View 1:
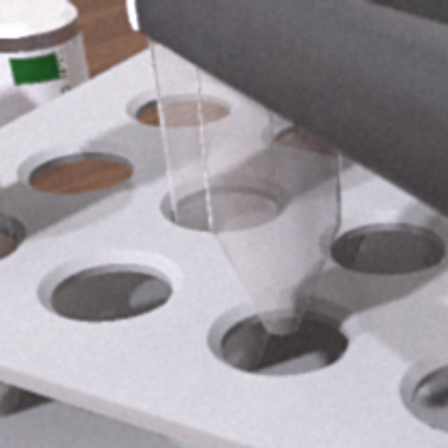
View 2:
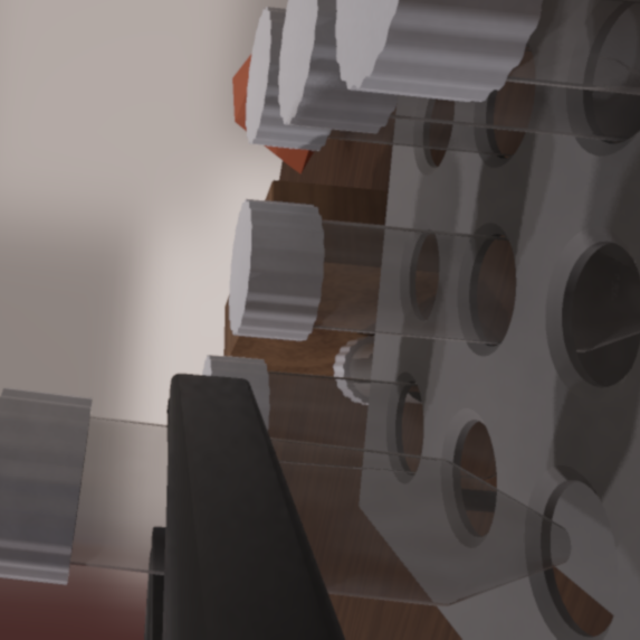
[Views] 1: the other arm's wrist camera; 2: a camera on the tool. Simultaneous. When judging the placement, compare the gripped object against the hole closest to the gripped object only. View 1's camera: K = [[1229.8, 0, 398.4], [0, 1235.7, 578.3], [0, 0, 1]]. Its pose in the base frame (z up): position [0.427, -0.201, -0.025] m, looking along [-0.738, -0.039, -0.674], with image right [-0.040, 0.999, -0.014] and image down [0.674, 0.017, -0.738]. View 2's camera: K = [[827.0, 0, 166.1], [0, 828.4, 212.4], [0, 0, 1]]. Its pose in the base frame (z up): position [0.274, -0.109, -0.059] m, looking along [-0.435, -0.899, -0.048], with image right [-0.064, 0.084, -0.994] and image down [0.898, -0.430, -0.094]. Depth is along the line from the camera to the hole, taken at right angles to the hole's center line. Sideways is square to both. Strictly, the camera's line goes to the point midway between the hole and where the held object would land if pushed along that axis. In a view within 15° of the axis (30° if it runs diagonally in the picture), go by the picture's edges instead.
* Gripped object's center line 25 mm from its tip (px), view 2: (385, 523)
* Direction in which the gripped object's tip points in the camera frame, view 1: [-0.01, 0.76, 0.65]
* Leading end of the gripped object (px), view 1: (281, 327)
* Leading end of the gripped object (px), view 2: (561, 544)
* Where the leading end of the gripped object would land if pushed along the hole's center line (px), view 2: (563, 544)
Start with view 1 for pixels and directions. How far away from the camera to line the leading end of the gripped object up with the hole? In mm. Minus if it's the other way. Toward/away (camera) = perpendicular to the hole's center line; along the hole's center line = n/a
-1.4
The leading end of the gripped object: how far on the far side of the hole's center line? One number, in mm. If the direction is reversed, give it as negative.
1.4
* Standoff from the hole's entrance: 0.2 mm
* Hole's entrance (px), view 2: (566, 555)
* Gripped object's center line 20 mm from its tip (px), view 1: (274, 202)
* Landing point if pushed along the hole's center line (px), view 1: (282, 328)
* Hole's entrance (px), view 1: (284, 333)
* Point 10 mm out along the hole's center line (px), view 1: (279, 274)
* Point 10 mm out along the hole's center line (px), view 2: (495, 549)
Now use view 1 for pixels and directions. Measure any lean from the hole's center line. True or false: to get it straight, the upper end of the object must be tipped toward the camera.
True
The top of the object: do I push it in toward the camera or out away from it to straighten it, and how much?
In toward the camera, 1.7 degrees
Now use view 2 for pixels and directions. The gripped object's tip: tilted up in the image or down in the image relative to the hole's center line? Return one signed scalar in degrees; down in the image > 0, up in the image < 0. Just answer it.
2.1
